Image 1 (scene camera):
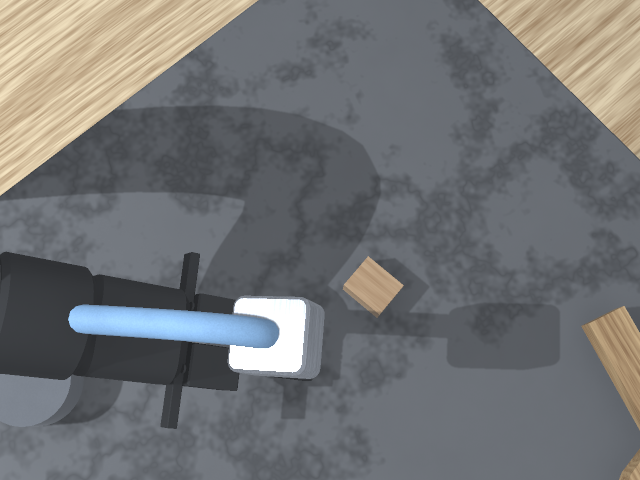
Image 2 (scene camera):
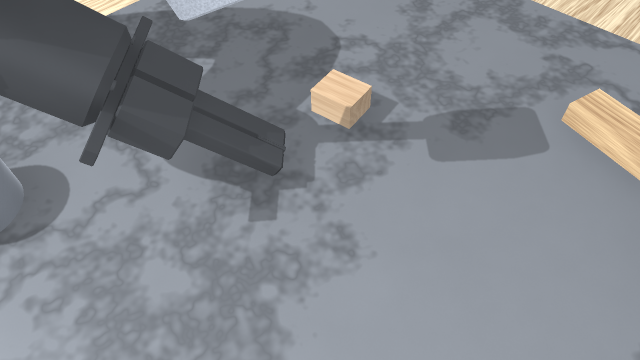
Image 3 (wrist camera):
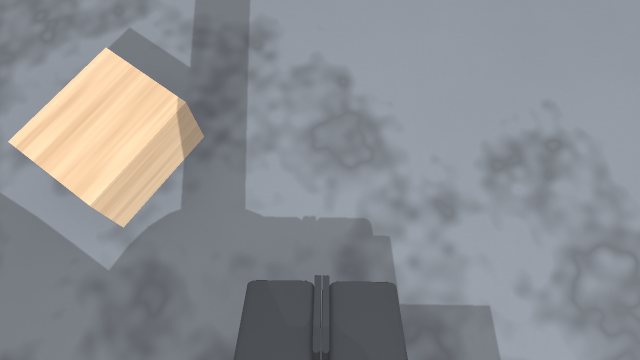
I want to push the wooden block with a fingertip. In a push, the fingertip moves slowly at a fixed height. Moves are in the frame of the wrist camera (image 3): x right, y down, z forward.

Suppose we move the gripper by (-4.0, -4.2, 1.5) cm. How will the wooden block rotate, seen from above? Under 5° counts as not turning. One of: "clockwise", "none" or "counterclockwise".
counterclockwise

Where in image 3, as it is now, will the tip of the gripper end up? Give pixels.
(149, 100)
